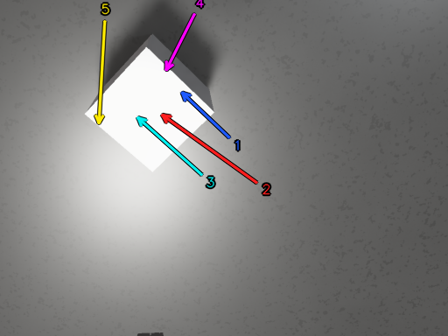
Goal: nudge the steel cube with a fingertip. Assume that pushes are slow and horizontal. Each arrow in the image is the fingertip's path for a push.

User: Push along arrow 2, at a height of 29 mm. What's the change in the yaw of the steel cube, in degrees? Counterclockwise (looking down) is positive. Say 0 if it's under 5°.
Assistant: 0
